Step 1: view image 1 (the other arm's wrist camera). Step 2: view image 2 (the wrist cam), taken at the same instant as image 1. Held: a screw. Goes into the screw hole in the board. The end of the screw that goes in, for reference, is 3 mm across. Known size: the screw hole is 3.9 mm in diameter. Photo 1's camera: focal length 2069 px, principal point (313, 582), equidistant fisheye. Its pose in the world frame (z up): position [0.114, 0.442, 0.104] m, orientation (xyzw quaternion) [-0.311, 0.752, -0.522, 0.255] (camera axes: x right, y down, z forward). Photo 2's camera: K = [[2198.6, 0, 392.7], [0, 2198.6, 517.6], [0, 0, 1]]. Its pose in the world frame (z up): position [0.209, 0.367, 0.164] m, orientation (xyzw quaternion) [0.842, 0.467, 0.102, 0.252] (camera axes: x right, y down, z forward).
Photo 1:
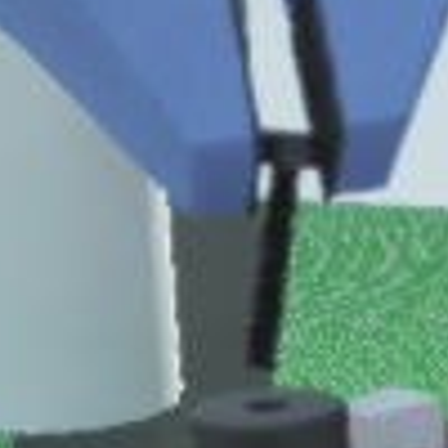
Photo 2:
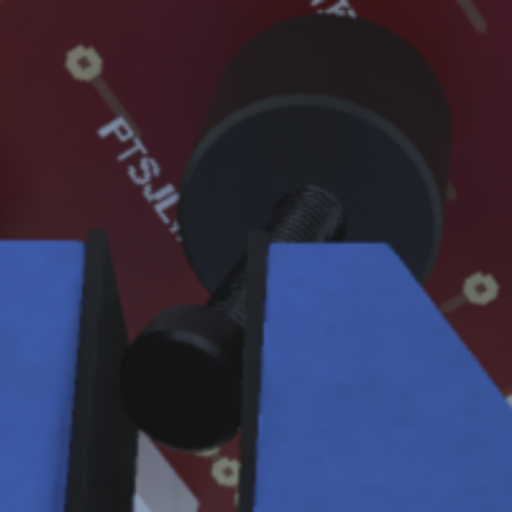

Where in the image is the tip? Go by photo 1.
(259, 367)
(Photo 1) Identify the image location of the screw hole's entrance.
(267, 405)
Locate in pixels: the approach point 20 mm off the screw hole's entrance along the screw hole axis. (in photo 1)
(251, 167)
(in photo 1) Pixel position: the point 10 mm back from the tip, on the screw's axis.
(275, 246)
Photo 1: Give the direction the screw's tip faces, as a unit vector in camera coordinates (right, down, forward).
[-0.13, 0.95, 0.29]
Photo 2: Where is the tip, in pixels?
(314, 212)
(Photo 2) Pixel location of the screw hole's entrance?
(308, 224)
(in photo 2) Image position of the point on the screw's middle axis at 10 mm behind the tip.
(250, 299)
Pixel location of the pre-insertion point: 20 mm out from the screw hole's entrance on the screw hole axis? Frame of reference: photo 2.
(263, 414)
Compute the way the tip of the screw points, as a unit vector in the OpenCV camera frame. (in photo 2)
[0.26, -0.50, 0.83]
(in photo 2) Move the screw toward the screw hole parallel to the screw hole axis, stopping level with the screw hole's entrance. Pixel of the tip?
(321, 180)
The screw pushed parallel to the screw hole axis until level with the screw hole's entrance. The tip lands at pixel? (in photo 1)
(263, 413)
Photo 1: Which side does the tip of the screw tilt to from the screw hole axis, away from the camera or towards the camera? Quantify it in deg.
1° towards
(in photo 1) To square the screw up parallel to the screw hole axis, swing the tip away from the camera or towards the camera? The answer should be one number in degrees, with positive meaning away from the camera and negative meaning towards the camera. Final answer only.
1
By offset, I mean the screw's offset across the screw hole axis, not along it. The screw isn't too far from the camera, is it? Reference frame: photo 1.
No, it isn't.
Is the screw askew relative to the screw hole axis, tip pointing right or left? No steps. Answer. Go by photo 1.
Left
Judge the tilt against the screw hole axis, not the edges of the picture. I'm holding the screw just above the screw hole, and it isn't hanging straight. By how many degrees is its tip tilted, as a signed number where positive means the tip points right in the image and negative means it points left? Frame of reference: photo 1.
-11°
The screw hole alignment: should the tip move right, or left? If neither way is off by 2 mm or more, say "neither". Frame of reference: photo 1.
neither
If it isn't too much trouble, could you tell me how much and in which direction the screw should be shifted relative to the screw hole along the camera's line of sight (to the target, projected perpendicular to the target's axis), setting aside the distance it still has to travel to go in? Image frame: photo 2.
2.5 mm away from the camera
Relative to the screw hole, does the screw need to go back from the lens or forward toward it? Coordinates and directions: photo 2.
Back from the lens, 2.5 mm.
